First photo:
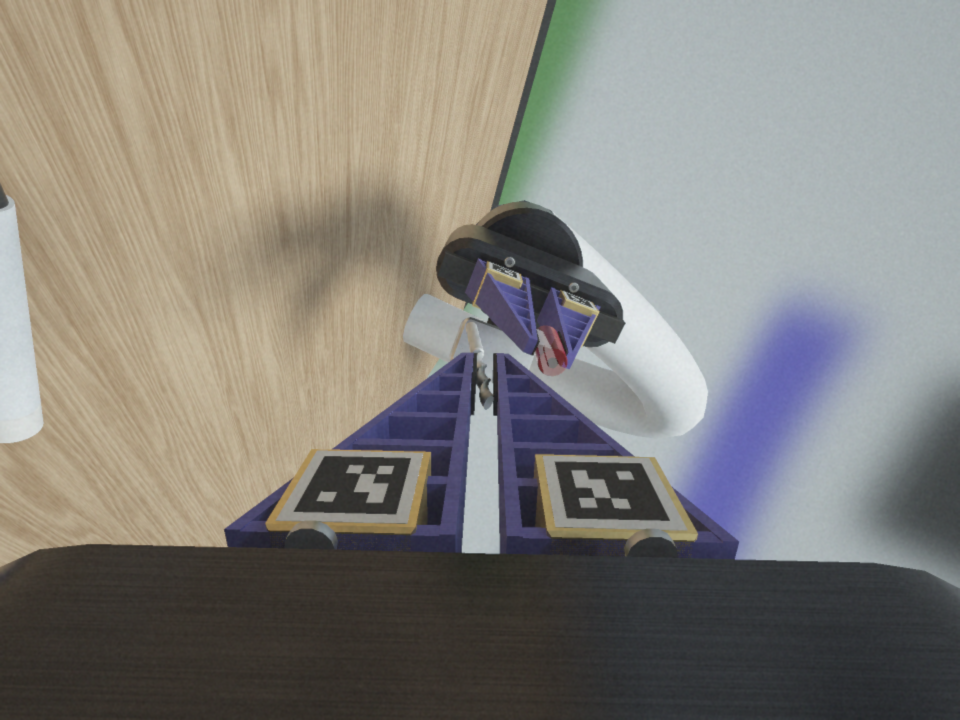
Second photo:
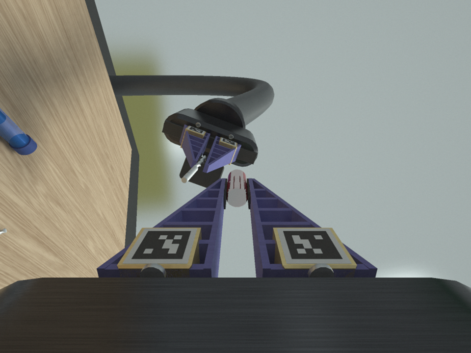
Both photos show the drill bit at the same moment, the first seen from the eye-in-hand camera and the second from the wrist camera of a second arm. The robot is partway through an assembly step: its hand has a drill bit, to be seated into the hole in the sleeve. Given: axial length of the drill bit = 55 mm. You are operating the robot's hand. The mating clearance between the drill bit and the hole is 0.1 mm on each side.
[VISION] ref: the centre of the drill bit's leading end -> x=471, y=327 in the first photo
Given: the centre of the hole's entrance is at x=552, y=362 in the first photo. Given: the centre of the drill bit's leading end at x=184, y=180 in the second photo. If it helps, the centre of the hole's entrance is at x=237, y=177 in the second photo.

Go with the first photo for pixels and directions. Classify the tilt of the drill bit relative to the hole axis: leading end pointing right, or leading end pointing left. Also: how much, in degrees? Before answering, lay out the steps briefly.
Leading end at x=471, y=327
50 mm back along its center line: x=486, y=393
If it were straight, that would be at x=463, y=393
The difference has a component of 22.5 px right
At about 4.39 px/mm, that's 22.5 / 4.39 = 5.1 mm
Its tail end leans asin(5.1 / 50) = 6° that way, so its leading end points left
Answer: left, 6 degrees

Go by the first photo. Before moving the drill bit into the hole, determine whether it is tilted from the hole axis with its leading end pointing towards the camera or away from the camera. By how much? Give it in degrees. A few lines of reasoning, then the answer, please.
If it were straight, the drill bit would be seen about 18° from end-on
It's seen about 18° from end-on
Its tail end leans 18 - 18 = 0°
Answer: 0 degrees

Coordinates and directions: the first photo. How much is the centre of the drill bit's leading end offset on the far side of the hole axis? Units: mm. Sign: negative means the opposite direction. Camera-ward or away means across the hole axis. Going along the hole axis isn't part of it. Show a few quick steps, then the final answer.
Leading end at x=471, y=327, hole at x=552, y=362
Gap along the axis ≈ 3.3 mm
Pushed straight in, it lands at x=471, y=323
Its miss has a component of 49.0 px towards the camera
Scale that way ≈ 2.87 px/mm
Offset = 49.0 / 2.87 = 17.1 mm
Answer: -17.1
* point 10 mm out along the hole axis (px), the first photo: x=556, y=374
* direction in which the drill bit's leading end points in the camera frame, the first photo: [-0.09, -0.37, 0.93]
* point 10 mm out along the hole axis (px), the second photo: x=237, y=171
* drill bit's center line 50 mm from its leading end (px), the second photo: x=203, y=159
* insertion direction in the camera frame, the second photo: [0.00, 0.35, -0.94]
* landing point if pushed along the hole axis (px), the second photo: x=183, y=182

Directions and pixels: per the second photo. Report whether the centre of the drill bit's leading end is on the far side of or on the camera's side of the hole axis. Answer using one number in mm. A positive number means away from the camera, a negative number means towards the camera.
+11.3

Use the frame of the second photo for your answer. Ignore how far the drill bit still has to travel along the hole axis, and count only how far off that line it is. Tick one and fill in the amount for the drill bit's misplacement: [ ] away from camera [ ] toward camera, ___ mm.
Away from camera, 11.3 mm
